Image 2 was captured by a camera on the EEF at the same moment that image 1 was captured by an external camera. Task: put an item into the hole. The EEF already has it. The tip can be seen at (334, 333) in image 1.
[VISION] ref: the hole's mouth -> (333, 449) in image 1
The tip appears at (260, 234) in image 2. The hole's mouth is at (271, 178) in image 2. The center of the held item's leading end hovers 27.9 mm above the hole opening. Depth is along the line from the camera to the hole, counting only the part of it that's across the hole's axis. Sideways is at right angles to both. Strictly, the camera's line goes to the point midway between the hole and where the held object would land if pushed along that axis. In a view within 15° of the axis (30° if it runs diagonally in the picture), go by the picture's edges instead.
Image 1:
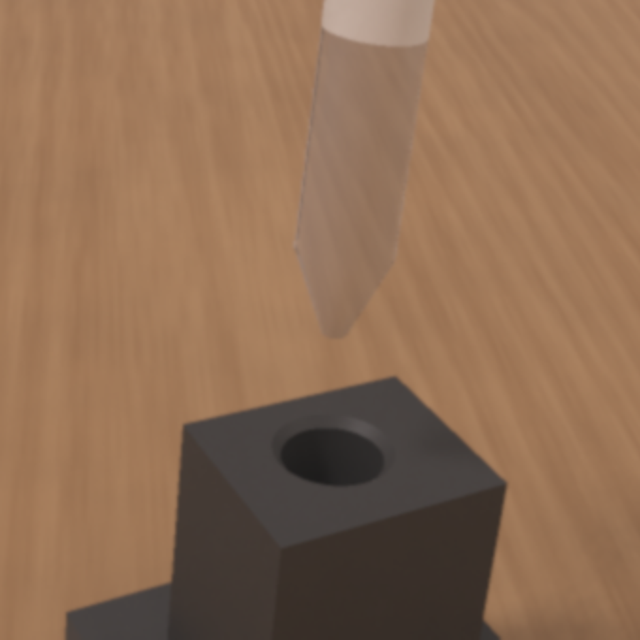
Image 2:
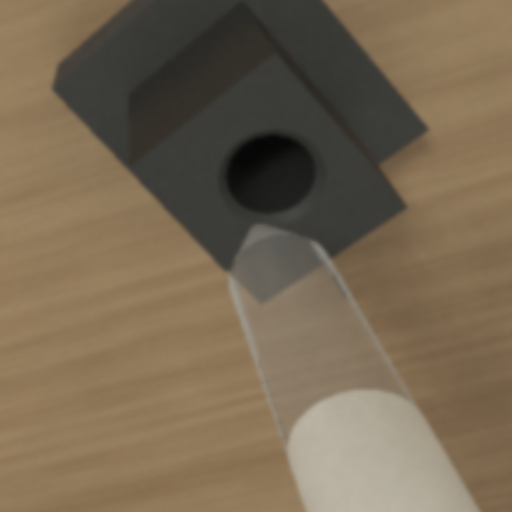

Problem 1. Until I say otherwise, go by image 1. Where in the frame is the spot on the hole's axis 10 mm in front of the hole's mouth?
(339, 402)
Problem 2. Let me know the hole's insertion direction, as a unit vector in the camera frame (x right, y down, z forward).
[-0.13, 0.90, 0.41]
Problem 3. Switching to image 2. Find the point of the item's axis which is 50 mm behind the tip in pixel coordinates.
(347, 423)
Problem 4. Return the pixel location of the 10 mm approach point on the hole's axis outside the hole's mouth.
(280, 198)
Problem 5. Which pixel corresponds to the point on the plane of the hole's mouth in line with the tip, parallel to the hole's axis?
(240, 172)
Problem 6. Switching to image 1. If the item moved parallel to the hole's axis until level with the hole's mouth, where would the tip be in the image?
(318, 468)
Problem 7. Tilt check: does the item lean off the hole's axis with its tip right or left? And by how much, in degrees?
left, 1°
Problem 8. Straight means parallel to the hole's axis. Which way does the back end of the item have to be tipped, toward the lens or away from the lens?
Toward the lens
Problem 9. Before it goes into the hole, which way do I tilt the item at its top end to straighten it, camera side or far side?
Camera side
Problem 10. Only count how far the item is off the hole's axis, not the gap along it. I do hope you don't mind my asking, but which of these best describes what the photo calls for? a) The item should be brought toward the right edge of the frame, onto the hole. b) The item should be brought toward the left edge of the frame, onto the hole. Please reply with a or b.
a
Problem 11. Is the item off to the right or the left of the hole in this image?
The left
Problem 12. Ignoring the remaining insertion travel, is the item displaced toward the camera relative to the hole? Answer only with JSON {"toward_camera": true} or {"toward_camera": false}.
{"toward_camera": true}
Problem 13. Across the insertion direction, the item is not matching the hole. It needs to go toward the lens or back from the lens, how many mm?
Back from the lens, 6.6 mm.
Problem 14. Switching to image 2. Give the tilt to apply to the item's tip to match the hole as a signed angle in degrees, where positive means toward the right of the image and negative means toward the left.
+4°
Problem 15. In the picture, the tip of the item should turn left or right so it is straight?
right
